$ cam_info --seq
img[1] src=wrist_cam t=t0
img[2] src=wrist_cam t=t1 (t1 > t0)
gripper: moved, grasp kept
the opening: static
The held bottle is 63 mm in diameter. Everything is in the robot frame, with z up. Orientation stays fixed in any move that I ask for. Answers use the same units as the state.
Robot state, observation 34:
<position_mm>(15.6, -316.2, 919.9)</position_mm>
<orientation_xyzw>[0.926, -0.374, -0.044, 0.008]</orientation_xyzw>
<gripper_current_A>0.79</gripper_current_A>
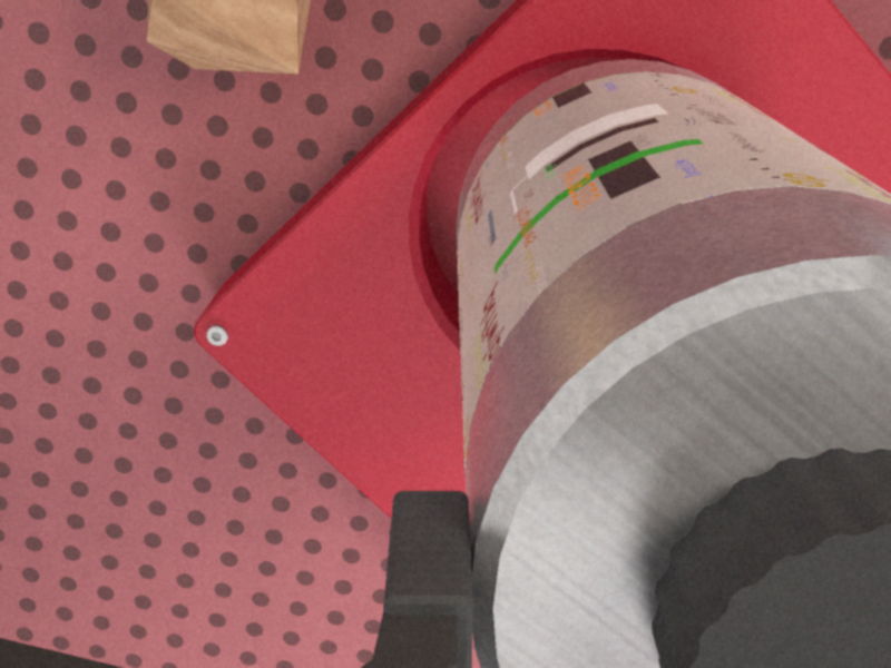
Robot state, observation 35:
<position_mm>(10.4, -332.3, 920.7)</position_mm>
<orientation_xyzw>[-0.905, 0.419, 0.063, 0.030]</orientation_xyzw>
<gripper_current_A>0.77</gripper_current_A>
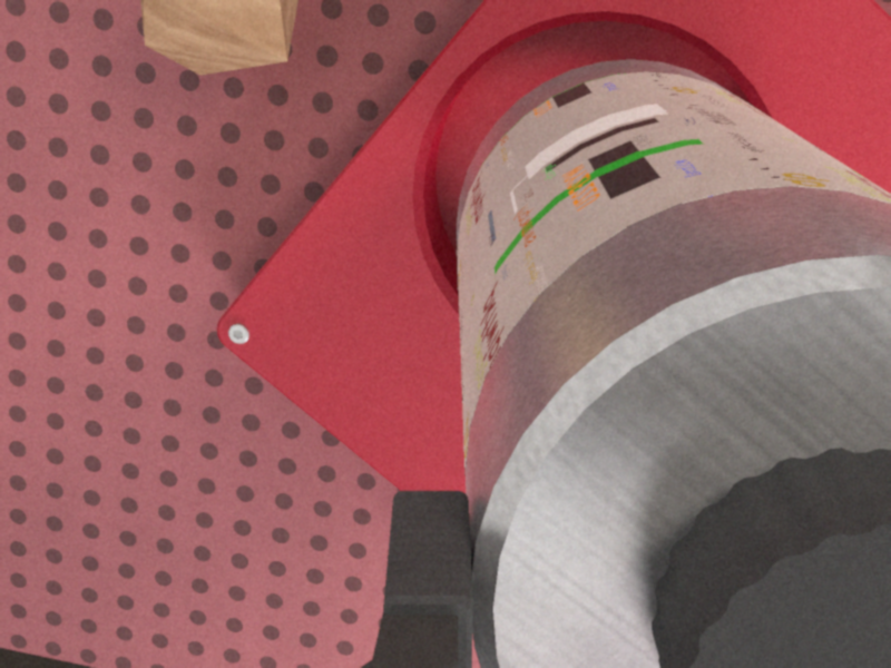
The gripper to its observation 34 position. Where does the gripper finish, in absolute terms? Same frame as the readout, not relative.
(15.6, -316.2, 919.9)
